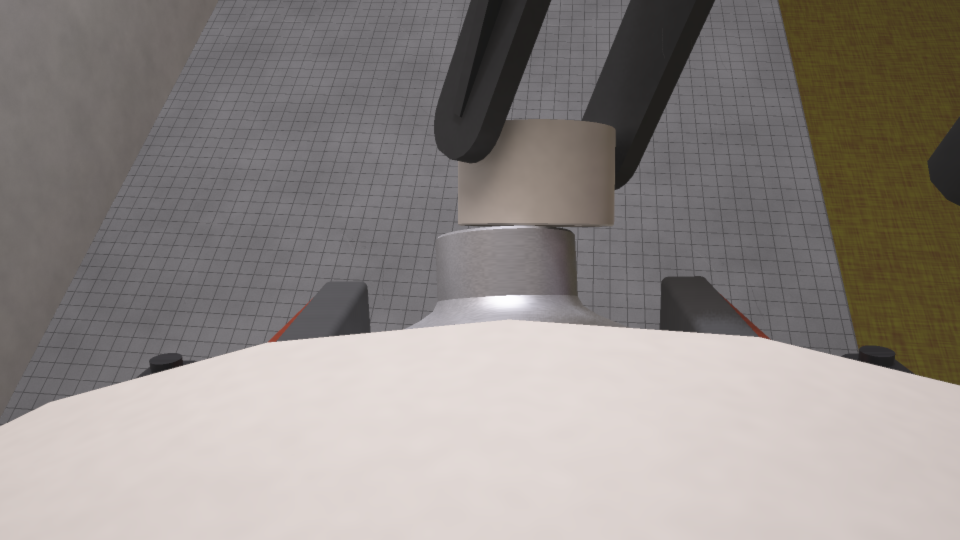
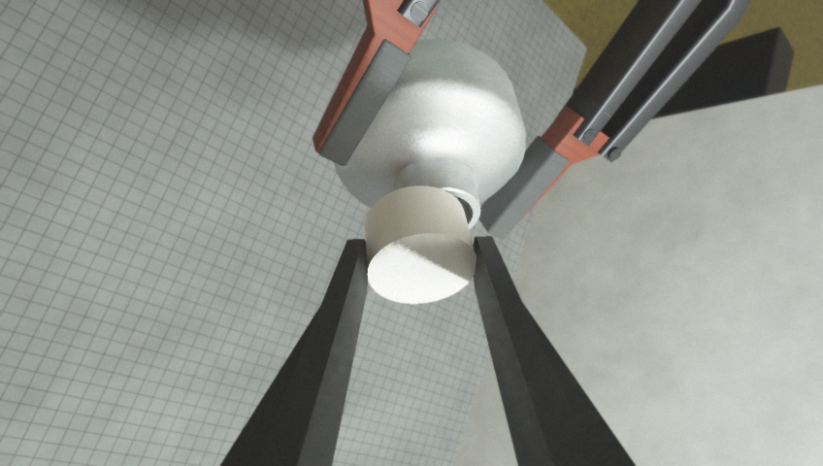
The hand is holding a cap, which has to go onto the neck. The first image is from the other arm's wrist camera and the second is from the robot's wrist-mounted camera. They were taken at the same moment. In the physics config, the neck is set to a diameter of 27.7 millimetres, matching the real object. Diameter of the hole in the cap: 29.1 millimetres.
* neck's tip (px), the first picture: [504, 236]
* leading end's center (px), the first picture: [535, 226]
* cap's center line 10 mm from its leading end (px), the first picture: [535, 176]
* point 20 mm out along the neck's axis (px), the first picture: [500, 137]
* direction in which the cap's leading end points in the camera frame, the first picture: [-0.01, 1.00, 0.04]
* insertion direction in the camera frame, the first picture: [0.04, 0.99, -0.09]
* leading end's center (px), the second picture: [414, 223]
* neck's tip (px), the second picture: [437, 217]
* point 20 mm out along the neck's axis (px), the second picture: [444, 271]
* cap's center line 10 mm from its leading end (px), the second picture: [418, 247]
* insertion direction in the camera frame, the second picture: [-0.07, -0.83, 0.55]
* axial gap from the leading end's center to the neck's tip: 2.3 mm
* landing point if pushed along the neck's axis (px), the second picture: [414, 217]
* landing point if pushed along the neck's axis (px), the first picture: [535, 237]
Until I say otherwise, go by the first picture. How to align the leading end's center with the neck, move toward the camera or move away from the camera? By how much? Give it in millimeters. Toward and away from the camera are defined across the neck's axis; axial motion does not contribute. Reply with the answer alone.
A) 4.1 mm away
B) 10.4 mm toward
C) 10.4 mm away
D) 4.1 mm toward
D
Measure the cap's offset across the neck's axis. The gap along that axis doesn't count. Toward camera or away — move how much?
4.1 mm toward the camera.
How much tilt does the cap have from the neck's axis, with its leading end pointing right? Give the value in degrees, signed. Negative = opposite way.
-3
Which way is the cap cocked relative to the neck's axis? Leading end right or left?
left
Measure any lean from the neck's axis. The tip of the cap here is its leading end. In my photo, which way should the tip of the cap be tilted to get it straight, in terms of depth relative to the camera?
Toward the camera
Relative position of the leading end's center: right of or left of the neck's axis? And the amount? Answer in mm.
6.3 mm right
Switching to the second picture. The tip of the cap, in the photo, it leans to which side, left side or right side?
left
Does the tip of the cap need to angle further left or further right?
Further right
